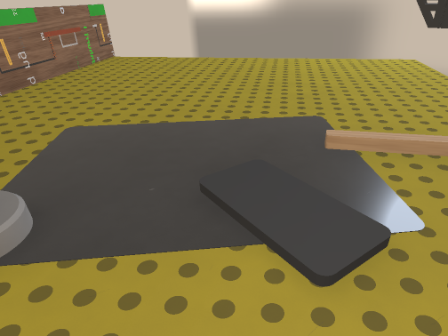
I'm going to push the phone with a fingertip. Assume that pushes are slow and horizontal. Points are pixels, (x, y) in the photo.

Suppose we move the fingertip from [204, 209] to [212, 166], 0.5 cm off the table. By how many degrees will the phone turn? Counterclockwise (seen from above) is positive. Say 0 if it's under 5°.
-15
